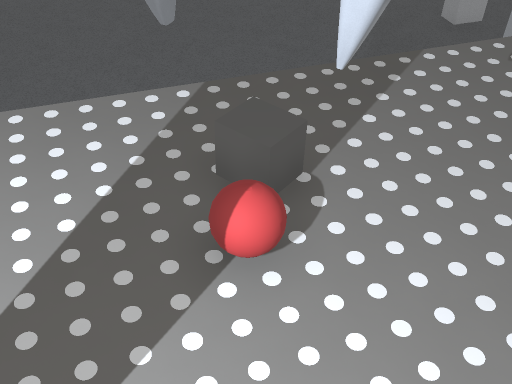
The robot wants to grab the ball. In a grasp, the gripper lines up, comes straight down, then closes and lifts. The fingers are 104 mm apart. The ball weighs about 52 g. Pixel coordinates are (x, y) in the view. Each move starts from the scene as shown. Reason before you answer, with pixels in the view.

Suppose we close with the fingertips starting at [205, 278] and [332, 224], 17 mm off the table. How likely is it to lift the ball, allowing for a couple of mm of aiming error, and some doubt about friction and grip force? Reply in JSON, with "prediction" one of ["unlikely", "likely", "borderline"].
Way in: clear.
The fingers overlap it by 26 mm from their tips.
They meet a corner or a slope.
That's too steep for friction to hold.
Answer: {"prediction": "unlikely"}

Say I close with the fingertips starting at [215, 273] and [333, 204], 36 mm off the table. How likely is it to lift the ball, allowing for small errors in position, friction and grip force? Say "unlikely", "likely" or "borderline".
Way in: clear.
Between the pads: nothing. They close 2 mm to the side of it.
Answer: unlikely
